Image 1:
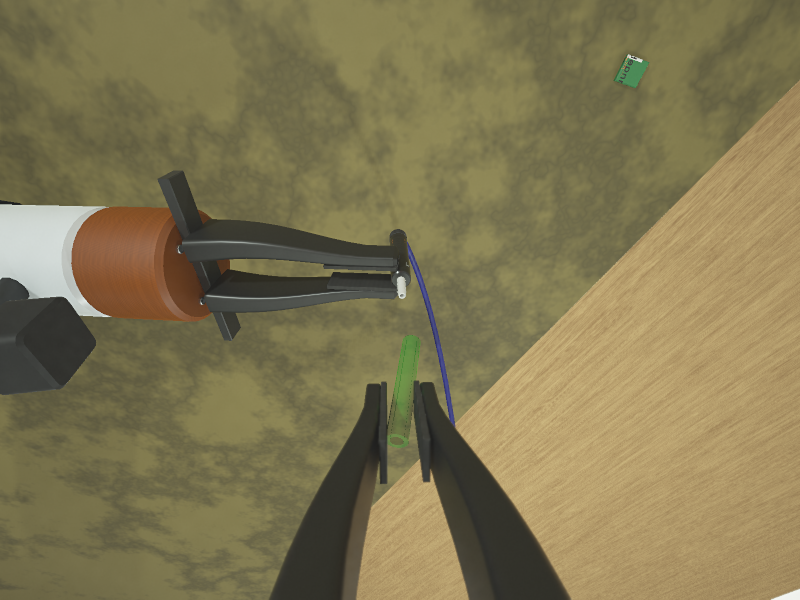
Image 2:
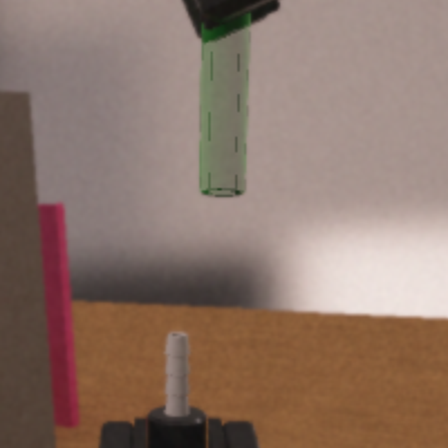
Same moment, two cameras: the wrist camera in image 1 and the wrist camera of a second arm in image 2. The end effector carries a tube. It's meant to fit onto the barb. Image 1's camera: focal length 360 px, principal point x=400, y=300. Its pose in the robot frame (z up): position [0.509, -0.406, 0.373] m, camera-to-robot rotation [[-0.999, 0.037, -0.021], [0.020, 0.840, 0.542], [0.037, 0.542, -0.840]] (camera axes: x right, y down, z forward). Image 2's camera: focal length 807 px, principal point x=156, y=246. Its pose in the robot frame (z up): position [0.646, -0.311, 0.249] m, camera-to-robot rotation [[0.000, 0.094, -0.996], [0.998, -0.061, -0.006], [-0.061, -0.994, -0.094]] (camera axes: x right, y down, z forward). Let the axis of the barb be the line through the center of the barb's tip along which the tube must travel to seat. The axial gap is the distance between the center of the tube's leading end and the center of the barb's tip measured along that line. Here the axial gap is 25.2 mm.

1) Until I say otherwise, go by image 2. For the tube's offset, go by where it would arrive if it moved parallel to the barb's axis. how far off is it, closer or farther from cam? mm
farther, 3.7 mm
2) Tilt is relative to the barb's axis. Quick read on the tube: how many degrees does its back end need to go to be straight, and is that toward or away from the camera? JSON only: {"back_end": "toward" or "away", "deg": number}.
{"back_end": "away", "deg": 9}
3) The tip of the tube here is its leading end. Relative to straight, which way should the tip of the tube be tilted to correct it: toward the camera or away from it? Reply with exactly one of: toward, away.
toward
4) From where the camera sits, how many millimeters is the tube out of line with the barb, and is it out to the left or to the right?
7.8 mm, to the right
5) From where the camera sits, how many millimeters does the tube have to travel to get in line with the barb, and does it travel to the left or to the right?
7.8 mm, to the left
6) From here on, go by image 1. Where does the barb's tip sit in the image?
x=402, y=295
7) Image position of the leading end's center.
x=411, y=341
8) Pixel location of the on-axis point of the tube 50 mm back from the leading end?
x=397, y=438
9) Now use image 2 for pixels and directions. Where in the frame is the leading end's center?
x=222, y=192
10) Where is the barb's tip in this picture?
x=177, y=334
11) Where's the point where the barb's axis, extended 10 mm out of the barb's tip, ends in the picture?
x=177, y=279
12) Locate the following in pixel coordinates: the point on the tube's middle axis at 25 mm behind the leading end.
x=225, y=49
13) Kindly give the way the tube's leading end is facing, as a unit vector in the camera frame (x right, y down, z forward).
[0.00, 0.97, 0.26]
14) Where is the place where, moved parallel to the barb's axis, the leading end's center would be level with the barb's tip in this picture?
x=221, y=330
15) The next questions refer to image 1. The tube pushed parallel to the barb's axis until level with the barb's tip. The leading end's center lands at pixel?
x=408, y=308
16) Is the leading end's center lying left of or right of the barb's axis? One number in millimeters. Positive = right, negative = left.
2.8
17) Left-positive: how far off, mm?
-2.8 mm
